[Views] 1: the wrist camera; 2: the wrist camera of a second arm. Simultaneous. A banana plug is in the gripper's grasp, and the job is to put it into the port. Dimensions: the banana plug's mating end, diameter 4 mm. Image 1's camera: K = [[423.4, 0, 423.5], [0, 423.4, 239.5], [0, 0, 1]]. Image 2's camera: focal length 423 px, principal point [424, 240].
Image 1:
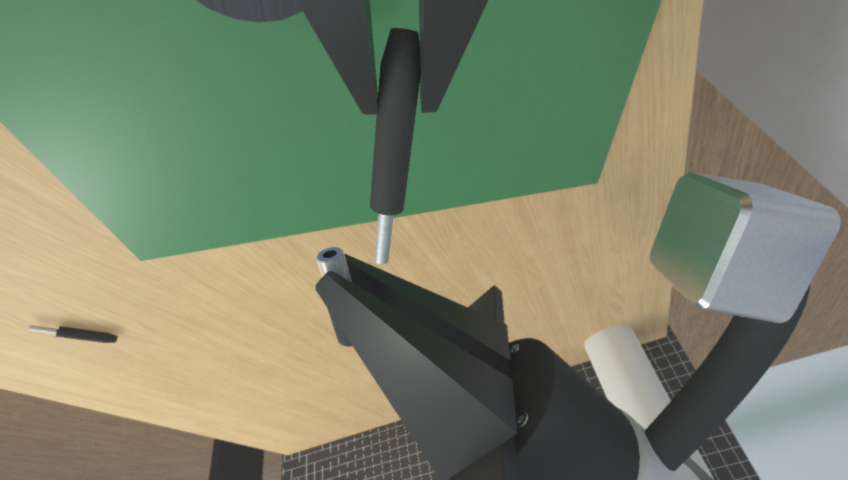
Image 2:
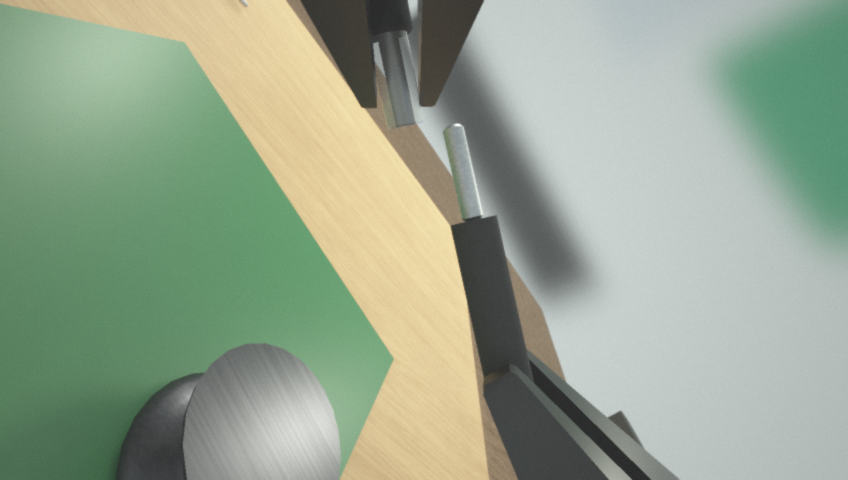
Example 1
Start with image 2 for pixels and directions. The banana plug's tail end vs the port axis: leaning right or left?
Right
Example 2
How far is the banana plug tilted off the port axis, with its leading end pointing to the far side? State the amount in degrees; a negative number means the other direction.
15
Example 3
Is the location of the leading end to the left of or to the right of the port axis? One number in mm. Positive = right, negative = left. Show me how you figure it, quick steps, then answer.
Leading end at [452, 126], port at [405, 125]
Gap along the axis ≈ 1.9 mm
Pushed straight in, it lands at [450, 116]
Its miss has a component of 45.1 px right
Scale that way ≈ 4.85 px/mm
Offset = 45.1 / 4.85 = 9.3 mm
Answer: 9.3
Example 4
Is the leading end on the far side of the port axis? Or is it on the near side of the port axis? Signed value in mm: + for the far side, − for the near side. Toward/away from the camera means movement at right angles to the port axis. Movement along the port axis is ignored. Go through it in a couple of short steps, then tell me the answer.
Image 2: leading end at [452, 126], port at [405, 125]
Image 1: leading end at [381, 261], port at [329, 254]
Let g be the gap along the axis, d the offset away from image 2's camera, and s the offset to the right in image 2
s ≈ 9.3 mm
In image 2 it looks 1.9 mm out along the axis: 1.0 g = 1.9
In image 1 it looks 13.1 mm across the axis (right is positive): -0.93 d - 0.37 s = 13.1
Solving: g = 1.9 mm, d = -17.8 mm
Answer: -17.8
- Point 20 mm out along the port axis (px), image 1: [312, 196]
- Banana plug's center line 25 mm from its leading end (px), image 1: [389, 182]
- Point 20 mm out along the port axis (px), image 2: [423, 210]
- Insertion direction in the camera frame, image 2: [-0.20, -0.94, -0.26]
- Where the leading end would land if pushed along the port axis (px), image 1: [382, 267]
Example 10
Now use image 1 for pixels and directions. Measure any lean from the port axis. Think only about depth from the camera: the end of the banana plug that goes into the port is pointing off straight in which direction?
Away from the camera
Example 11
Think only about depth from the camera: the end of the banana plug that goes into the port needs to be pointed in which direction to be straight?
Toward the camera
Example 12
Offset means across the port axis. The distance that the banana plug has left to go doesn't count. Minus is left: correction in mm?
-14.0 mm
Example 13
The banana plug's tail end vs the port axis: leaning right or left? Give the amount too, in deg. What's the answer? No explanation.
14 deg right
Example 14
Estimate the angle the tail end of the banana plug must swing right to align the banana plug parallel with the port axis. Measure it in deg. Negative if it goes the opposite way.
-14
